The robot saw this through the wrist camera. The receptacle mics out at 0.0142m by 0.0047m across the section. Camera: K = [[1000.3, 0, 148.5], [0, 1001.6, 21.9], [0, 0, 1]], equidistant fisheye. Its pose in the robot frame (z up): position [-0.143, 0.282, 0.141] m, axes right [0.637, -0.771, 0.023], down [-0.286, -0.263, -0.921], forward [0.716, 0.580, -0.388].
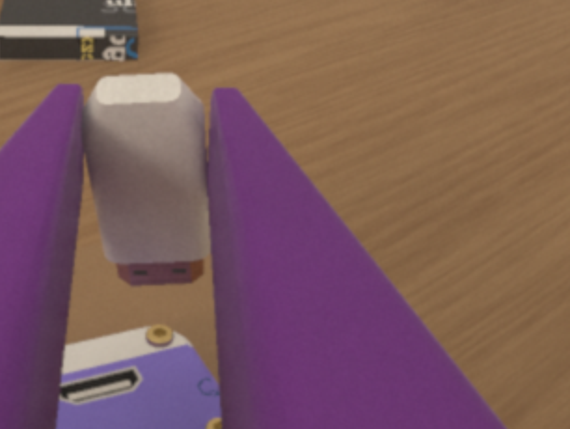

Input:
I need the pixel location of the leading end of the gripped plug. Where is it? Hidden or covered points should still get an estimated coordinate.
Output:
(161, 274)
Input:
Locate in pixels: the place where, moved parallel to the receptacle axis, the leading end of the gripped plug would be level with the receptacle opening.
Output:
(157, 374)
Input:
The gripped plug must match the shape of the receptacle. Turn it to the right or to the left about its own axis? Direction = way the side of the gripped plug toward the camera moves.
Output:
right
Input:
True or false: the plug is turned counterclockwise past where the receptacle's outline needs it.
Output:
False
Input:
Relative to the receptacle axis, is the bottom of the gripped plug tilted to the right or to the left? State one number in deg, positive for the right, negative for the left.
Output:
5.7
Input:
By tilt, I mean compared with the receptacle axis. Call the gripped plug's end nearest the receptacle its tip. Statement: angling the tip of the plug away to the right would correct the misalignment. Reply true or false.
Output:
false
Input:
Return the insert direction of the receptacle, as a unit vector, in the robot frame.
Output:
[0.00, 0.00, -1.00]
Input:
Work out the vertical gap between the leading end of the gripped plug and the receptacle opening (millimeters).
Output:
22.5 mm
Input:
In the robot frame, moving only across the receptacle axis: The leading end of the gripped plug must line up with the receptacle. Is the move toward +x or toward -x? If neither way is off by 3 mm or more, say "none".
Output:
-x
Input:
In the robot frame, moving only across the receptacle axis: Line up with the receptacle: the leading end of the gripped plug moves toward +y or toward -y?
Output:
+y
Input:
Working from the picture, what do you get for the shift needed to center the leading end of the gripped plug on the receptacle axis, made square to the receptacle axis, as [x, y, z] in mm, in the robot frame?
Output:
[-9.1, 5.5, 0.0]
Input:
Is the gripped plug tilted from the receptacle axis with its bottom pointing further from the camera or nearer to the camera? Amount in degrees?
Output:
further, 20.5 degrees
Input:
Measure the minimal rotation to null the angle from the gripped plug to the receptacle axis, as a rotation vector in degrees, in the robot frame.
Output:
[-9, 19, 0]
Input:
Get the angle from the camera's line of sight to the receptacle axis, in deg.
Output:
46.3 degrees
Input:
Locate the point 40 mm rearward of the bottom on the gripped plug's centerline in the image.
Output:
(141, 112)
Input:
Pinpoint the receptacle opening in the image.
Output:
(99, 386)
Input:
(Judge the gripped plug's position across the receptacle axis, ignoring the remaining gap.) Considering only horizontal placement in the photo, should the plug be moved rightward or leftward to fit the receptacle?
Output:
It should be moved leftward.
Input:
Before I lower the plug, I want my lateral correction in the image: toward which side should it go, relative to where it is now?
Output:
The left.
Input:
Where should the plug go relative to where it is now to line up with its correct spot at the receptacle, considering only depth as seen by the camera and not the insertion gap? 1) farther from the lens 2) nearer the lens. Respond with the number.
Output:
2
